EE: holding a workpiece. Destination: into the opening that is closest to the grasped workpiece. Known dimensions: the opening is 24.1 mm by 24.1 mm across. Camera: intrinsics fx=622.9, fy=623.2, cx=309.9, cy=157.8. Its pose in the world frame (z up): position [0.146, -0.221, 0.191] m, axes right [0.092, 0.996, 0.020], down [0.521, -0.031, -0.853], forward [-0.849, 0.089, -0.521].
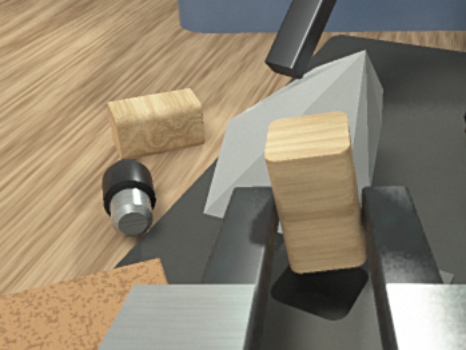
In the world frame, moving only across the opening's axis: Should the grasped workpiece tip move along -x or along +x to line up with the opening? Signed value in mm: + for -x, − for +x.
-5
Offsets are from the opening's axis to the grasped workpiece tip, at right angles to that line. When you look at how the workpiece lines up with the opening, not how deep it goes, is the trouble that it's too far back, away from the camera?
Yes
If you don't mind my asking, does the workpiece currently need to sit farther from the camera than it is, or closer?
closer
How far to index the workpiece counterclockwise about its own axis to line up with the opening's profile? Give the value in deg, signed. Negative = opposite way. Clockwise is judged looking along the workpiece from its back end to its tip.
-25
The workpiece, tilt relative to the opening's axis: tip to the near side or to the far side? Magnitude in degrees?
Far side, 1°
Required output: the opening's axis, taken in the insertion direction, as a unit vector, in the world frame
[0.00, 0.00, -1.00]
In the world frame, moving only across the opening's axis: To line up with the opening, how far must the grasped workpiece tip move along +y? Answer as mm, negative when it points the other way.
-2
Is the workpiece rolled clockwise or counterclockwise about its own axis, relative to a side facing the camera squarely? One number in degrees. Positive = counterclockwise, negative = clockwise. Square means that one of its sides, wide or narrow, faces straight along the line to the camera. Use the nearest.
-6
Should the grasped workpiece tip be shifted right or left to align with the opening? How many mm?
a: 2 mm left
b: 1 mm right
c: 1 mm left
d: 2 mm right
a
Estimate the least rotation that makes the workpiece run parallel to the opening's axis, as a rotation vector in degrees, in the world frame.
[-10, 0, 0]
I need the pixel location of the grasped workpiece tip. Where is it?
(327, 244)
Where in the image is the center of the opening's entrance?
(320, 283)
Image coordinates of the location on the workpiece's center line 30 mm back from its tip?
(311, 158)
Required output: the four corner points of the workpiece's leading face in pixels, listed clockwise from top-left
(292, 225), (362, 217), (367, 265), (290, 274)
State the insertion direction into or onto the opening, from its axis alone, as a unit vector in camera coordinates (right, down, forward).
[-0.02, 0.85, 0.52]
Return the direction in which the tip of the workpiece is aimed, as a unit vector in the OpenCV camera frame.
[0.16, 0.84, 0.53]
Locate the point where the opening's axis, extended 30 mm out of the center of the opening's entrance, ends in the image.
(323, 200)
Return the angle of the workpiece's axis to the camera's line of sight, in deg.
50°
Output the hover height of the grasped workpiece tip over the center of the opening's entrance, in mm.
11 mm
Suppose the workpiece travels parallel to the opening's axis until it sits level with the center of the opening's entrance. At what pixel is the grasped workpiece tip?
(326, 272)
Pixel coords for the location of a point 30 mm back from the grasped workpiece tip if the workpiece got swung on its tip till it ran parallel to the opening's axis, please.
(331, 156)
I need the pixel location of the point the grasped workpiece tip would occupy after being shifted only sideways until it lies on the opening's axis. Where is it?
(321, 255)
